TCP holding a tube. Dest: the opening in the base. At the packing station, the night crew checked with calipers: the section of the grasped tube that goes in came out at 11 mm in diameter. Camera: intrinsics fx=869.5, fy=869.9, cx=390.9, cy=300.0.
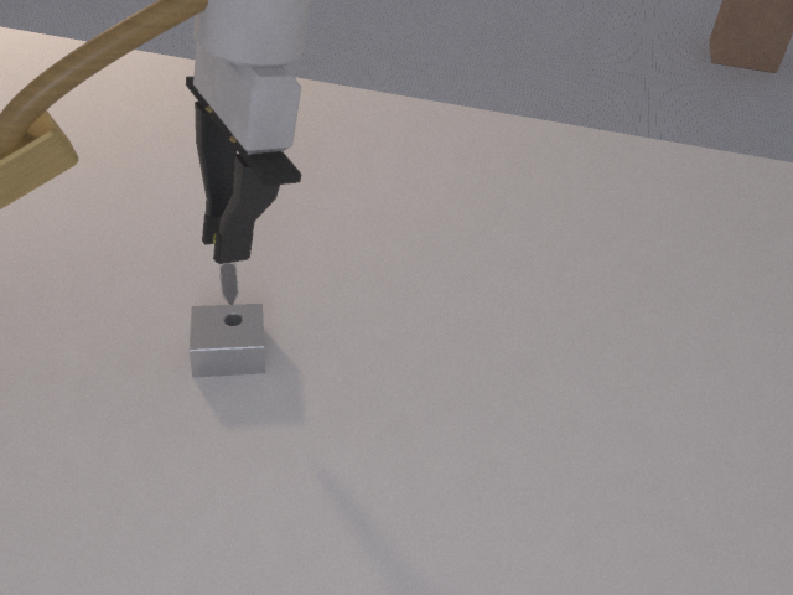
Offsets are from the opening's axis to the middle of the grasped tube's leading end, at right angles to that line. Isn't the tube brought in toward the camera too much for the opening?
Yes
